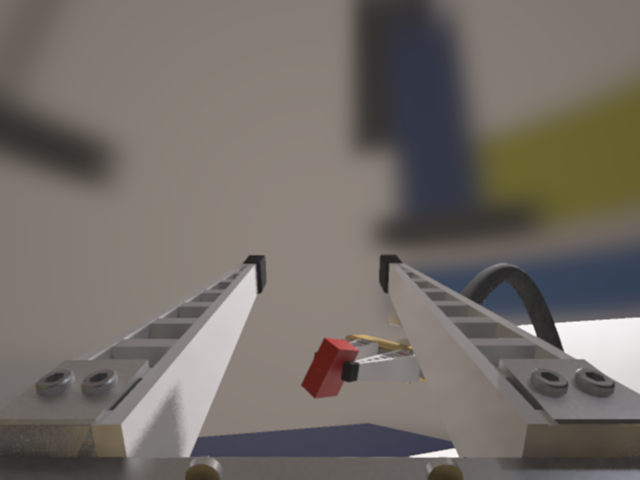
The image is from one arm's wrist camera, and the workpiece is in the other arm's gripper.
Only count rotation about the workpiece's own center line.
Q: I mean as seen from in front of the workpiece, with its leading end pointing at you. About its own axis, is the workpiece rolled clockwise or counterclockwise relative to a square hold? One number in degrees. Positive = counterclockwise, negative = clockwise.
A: -17.7
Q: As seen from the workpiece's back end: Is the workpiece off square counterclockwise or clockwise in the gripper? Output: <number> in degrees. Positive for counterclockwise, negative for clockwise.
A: 17.7
